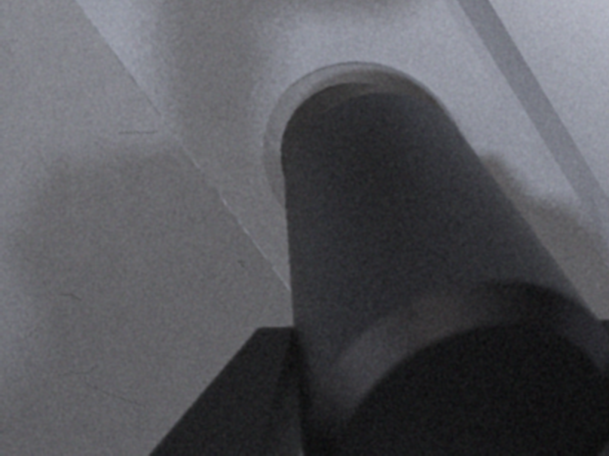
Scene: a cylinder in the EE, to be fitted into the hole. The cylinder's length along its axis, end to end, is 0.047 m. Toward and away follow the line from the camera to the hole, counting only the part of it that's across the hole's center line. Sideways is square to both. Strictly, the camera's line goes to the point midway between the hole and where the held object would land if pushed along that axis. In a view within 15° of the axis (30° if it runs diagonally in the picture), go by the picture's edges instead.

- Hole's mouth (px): (362,163)
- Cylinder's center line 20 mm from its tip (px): (407,252)
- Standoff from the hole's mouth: 11.9 mm
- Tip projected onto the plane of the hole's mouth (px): (397,142)
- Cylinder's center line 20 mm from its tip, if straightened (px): (334,253)
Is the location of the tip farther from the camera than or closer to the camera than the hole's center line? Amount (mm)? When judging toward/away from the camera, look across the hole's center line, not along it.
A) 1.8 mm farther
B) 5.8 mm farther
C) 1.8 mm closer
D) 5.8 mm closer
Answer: D
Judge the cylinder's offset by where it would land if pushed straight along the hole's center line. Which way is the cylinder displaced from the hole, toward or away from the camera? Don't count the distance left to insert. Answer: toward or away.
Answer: toward
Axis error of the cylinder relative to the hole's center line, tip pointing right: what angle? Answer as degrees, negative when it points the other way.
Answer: -19
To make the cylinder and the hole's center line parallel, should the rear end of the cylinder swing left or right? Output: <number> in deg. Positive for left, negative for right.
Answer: 19
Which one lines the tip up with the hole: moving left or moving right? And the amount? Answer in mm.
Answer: 2.8 mm left
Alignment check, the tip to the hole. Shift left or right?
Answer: Left
